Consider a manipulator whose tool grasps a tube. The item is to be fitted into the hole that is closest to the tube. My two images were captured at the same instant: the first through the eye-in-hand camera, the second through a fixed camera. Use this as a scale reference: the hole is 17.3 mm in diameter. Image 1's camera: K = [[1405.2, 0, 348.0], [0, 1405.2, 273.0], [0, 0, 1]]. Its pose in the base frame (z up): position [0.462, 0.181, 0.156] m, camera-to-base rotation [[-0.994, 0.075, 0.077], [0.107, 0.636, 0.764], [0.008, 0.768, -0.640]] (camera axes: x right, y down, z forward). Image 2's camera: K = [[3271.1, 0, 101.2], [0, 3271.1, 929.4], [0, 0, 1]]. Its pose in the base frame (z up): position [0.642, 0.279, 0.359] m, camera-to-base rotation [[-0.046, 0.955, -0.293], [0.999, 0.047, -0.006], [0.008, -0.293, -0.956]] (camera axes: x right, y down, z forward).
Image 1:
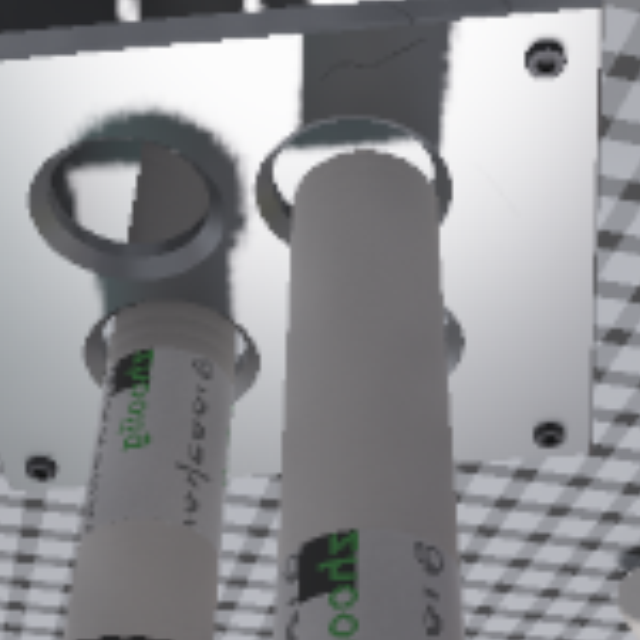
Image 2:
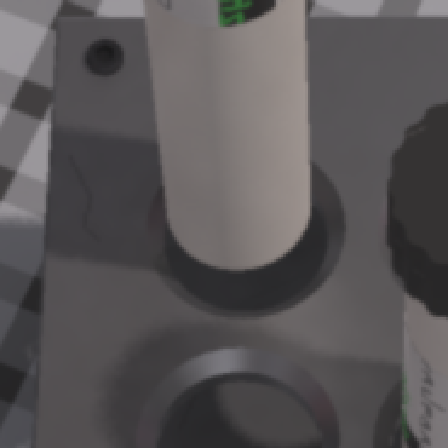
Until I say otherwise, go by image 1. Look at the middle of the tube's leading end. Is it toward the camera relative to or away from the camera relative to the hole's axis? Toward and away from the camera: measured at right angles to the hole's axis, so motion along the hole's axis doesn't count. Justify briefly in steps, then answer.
Image 1: tip at (364, 198), hole at (353, 193)
Image 2: tip at (238, 210), hole at (245, 229)
Let g be the gap along the axis, d the offset away from image 1's camera, and s the offset to the right in image 1
s ≈ 1.1 mm
In image 1 it looks 0.5 mm out along the axis: 0.67 g + 0.74 d = 0.5
In image 2 it looks -0.6 mm across the axis (right is positive): 0.98 d + 0.19 s = -0.6
Solving: g = 1.7 mm, d = -0.8 mm
Answer: Toward
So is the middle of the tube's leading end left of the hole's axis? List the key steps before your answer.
Tip at (364, 198), hole at (353, 193)
Gap along the axis ≈ 1.7 mm
Pushed straight in, it lands at (364, 188)
Its miss has a component of 11.0 px right
Scale that way ≈ 9.57 px/mm
Offset = 11.0 / 9.57 = 1.1 mm
Answer: No
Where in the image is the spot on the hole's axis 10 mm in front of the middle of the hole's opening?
(353, 261)
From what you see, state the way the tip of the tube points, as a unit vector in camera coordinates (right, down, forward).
[0.00, -0.71, 0.70]
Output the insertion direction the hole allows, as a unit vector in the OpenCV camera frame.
[0.00, -0.71, 0.70]
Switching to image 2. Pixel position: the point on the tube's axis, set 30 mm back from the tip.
(227, 50)
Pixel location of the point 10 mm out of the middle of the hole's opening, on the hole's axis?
(242, 179)
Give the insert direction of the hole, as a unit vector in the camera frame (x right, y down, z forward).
[0.08, 0.30, 0.95]
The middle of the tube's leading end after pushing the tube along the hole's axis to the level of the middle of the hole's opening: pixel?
(239, 218)
